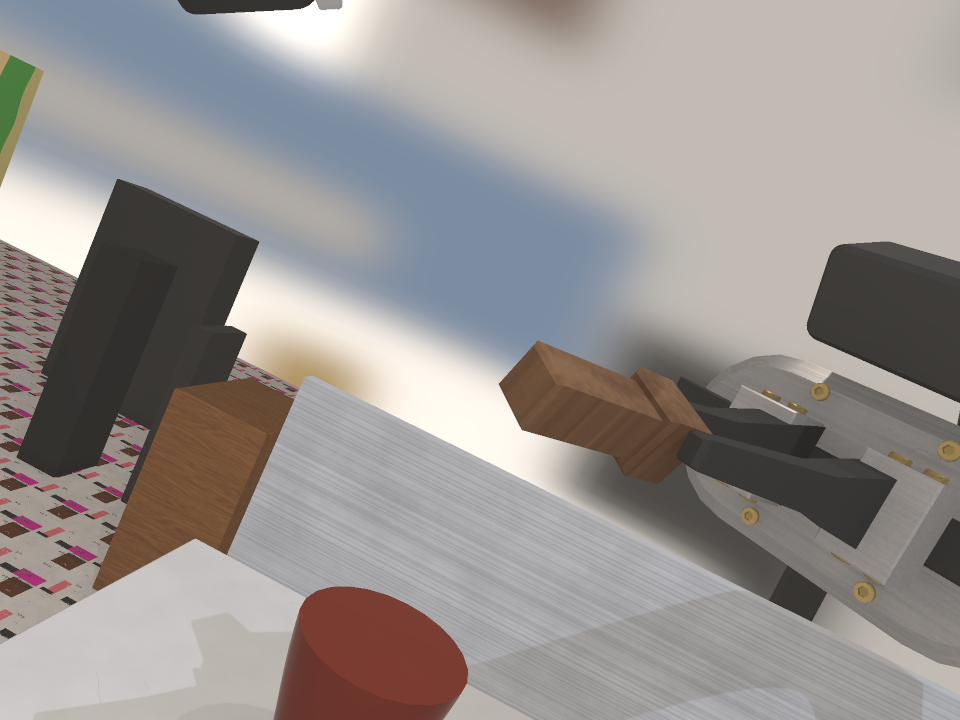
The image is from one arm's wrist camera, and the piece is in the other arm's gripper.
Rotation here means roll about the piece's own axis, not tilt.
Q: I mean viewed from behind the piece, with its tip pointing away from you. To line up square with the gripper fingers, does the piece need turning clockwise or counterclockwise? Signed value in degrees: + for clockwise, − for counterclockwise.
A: 21.5
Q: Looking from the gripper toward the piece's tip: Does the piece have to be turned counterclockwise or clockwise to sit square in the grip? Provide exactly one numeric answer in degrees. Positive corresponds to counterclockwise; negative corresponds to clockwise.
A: -21.5
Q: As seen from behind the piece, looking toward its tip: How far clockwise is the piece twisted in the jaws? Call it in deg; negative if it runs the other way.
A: -21.5
